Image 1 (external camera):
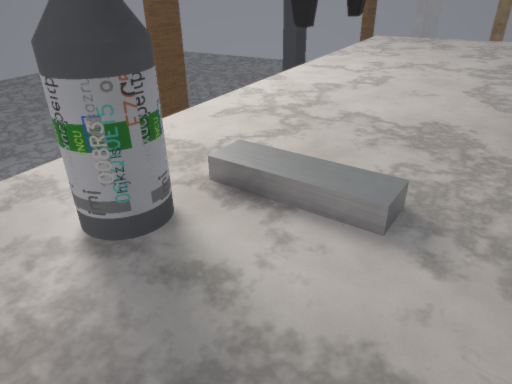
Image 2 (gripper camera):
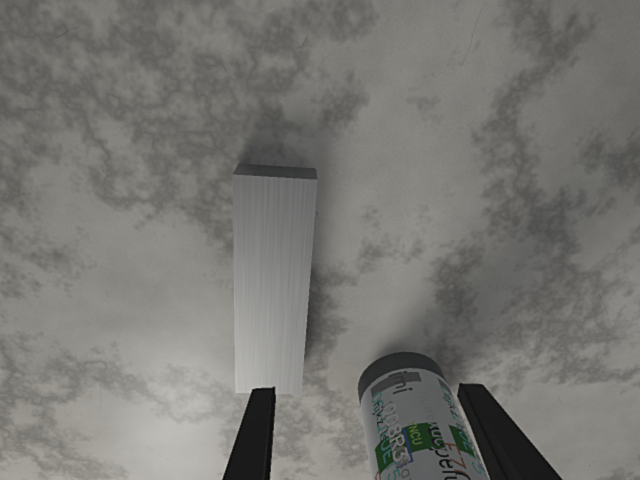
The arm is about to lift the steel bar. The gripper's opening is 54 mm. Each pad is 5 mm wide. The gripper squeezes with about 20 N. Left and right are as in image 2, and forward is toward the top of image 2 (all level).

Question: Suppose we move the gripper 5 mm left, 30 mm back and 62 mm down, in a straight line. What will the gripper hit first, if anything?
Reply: Nothing
